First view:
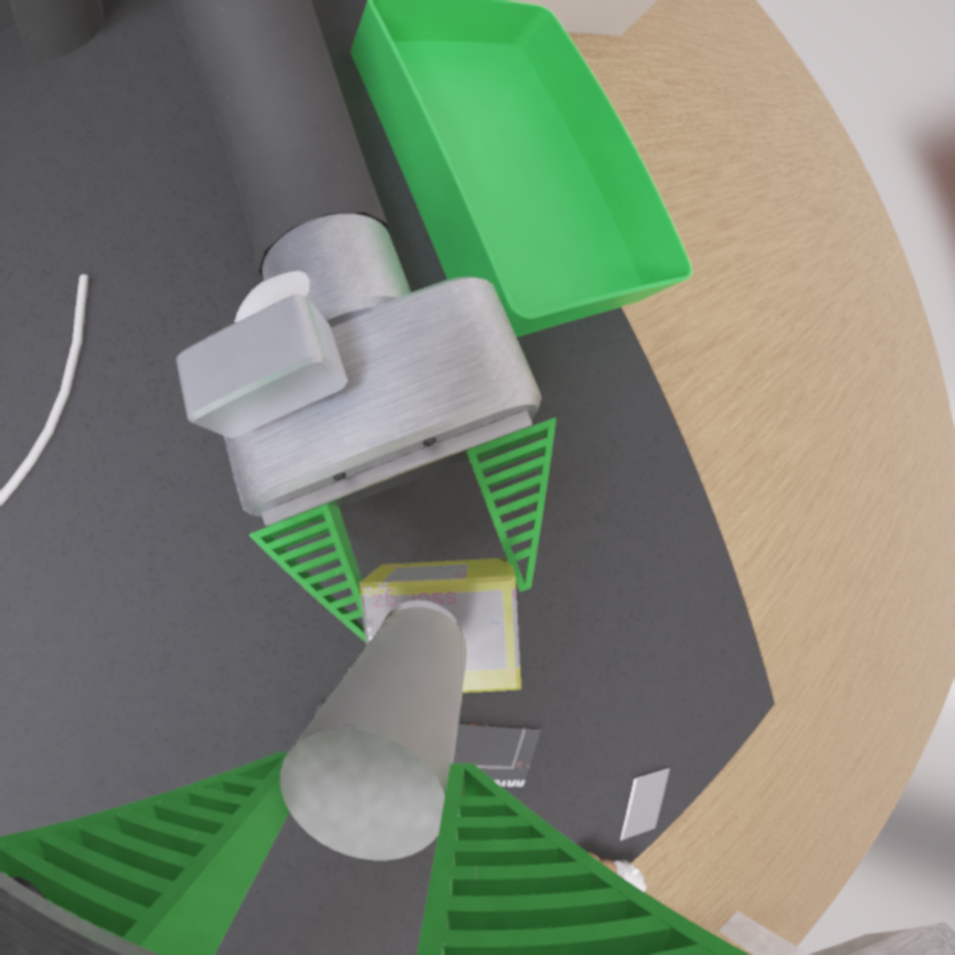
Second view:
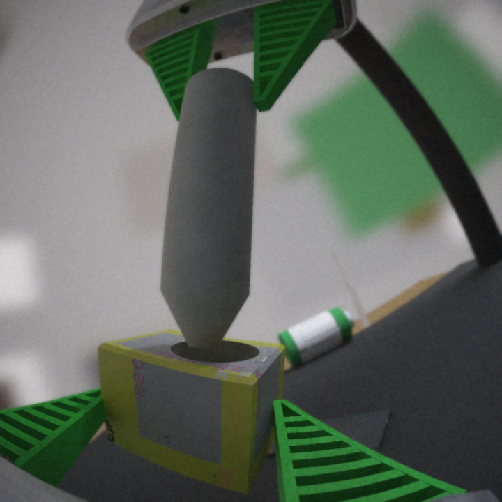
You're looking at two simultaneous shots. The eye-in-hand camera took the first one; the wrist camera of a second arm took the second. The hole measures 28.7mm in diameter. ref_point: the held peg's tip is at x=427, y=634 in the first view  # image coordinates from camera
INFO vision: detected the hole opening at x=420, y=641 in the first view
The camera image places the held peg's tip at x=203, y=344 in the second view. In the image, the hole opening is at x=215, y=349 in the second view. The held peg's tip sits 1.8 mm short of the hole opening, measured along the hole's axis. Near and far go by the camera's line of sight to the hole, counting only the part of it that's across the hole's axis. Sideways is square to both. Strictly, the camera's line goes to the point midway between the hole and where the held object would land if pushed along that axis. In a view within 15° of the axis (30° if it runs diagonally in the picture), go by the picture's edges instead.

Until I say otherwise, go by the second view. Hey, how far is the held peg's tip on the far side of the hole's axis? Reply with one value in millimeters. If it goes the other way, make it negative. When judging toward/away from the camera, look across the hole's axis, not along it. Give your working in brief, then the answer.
The second view: tip at x=203, y=344, hole at x=215, y=349
The first view: tip at x=427, y=634, hole at x=420, y=641
Let g be the gap along the axis, d the offset away from the second view's camera, and s the offset to the right in the second view
s ≈ -3.8 mm
In the second view it looks 1.3 mm out along the axis: 0.97 g + 0.26 d + 0.01 s = 1.3
In the first view it looks 1.1 mm across the axis (right is positive): 0.79 d - 0.61 s = 1.1
Solving: g = 1.8 mm, d = -1.5 mm
Final answer: -1.5
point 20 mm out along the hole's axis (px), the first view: x=411, y=662
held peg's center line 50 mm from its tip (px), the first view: x=401, y=697
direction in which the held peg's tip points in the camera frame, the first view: [0.03, -0.01, 1.00]
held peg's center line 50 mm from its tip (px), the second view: x=211, y=189
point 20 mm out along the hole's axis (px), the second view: x=217, y=288
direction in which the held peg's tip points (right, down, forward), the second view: [-0.04, 0.99, -0.12]
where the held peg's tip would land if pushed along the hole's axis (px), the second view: x=203, y=350
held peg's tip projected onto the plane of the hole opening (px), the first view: x=427, y=632

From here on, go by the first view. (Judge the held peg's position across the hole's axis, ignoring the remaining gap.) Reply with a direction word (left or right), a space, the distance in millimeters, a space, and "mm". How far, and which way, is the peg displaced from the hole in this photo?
right 1.2 mm

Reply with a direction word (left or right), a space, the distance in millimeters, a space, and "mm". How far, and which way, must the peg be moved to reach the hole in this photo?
left 1.2 mm
